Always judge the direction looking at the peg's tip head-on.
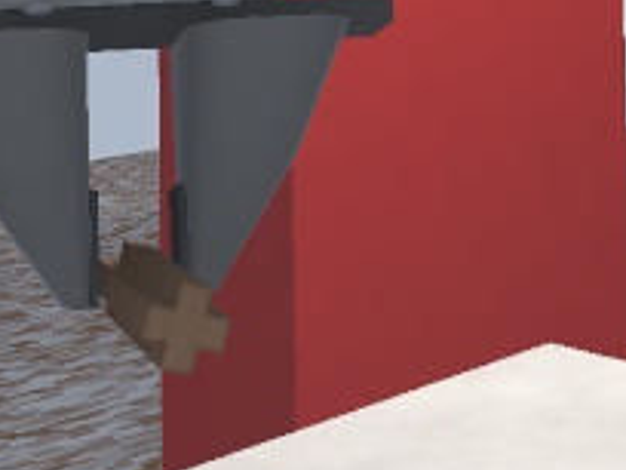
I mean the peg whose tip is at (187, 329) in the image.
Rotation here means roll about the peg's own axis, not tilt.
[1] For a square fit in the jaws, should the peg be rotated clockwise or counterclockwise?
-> counterclockwise
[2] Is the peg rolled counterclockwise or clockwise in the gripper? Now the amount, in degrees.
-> 16° clockwise
